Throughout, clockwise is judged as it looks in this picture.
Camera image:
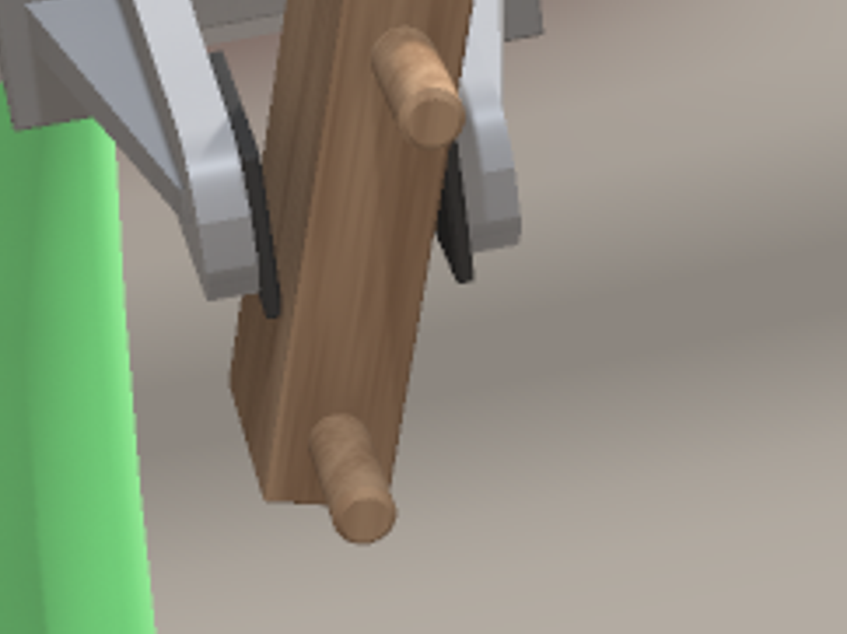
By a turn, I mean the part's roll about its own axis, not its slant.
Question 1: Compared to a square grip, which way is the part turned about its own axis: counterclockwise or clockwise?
clockwise

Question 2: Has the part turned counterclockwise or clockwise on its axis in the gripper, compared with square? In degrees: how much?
16 degrees clockwise
